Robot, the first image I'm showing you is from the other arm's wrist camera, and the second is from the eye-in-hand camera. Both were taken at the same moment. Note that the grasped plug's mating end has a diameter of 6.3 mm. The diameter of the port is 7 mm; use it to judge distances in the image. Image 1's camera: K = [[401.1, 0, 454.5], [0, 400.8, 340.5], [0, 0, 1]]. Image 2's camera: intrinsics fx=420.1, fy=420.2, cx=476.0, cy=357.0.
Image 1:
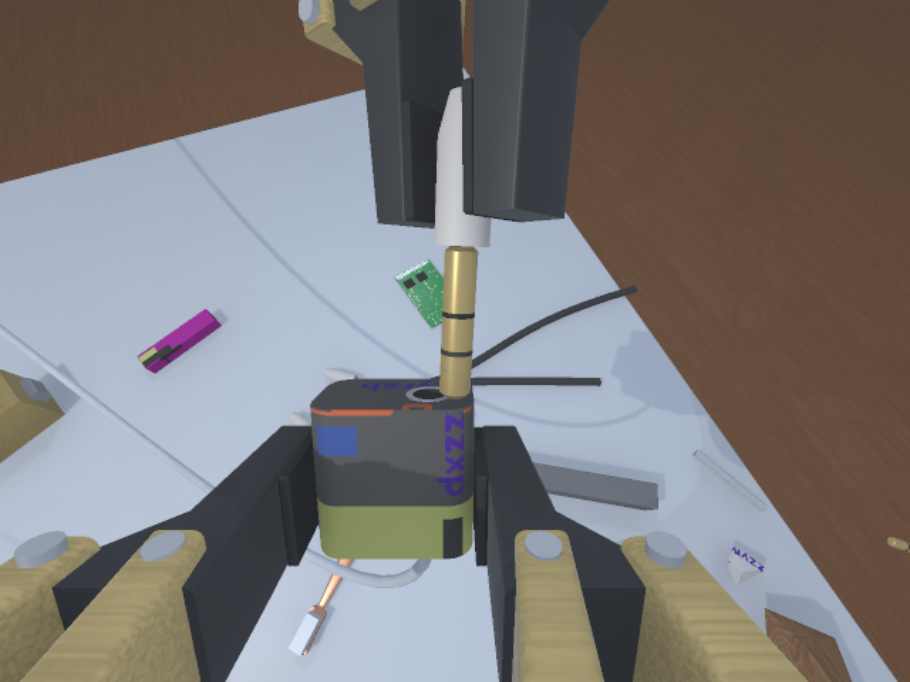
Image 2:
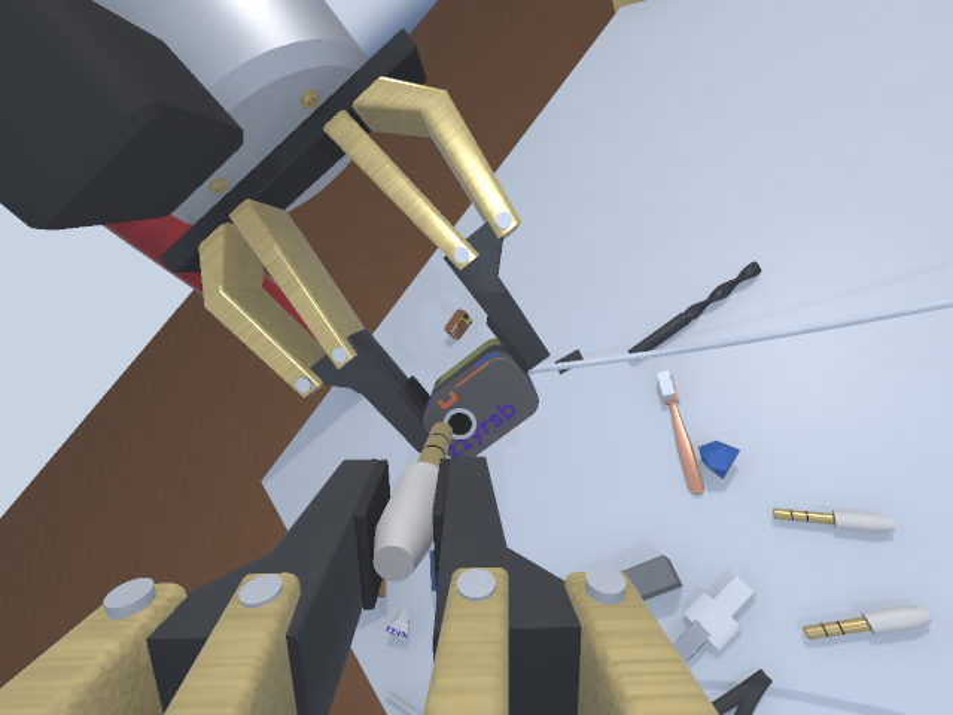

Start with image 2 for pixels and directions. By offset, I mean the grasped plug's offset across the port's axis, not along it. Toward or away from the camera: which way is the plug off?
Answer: Away from the camera
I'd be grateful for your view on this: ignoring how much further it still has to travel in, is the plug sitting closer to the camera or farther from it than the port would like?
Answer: farther
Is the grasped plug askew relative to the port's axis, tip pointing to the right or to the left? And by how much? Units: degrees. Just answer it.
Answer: Right, 3 degrees
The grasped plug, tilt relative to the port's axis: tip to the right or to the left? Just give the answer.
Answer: Right
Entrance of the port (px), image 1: (429,393)
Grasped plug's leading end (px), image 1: (454,394)
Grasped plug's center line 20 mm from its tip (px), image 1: (459,298)
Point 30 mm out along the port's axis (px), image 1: (427,247)
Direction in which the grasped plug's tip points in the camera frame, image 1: [-0.05, 0.97, 0.24]
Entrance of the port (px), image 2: (459,424)
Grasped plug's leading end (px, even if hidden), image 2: (442,431)
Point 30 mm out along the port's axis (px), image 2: (454,474)
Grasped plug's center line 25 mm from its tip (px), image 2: (427,472)
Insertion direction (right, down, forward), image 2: [0.00, -0.22, 0.98]
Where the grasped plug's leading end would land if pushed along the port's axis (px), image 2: (442,430)
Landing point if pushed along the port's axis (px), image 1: (454,396)
